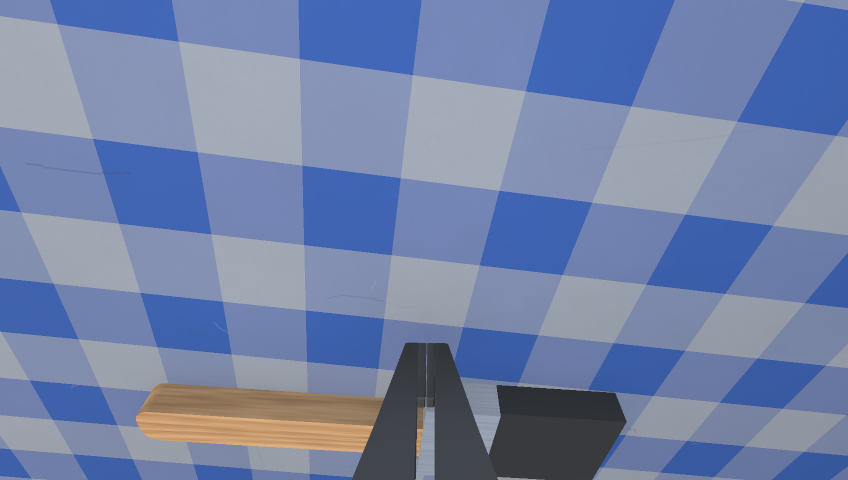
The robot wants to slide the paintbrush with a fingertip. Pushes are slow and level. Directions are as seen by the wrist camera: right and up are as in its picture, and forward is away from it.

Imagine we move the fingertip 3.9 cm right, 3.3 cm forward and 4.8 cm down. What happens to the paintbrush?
It slides, and turns clockwise by about 20° (seen from above).

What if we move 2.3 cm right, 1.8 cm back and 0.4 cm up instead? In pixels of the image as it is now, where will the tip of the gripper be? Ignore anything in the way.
[507, 347]
